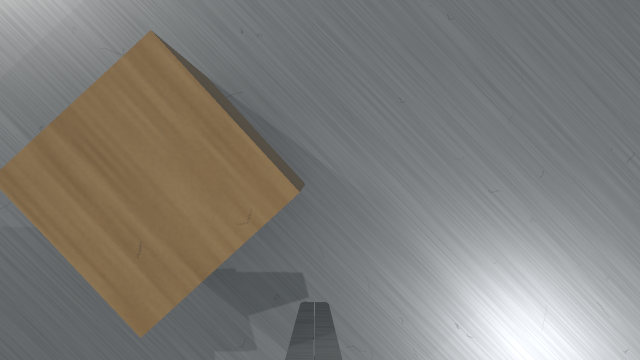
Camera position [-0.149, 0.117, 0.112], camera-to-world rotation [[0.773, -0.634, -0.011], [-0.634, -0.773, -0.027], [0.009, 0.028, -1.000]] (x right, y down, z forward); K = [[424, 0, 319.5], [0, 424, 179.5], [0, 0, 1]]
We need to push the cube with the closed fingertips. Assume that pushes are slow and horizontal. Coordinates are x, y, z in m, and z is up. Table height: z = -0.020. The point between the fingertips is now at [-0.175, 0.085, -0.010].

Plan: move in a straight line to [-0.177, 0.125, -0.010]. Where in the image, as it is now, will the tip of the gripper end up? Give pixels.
[223, 209]

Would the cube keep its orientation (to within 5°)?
Yes.
